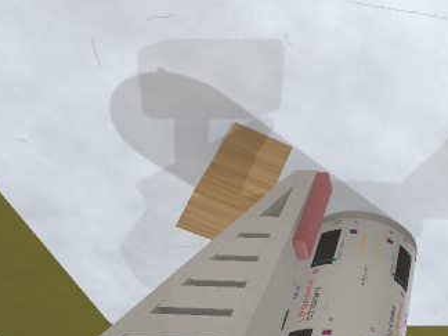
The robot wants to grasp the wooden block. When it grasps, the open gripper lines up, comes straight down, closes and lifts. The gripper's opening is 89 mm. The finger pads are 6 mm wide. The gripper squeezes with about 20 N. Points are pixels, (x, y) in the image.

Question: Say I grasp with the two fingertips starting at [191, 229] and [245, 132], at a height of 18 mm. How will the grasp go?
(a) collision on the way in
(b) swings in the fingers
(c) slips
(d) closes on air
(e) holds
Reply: e
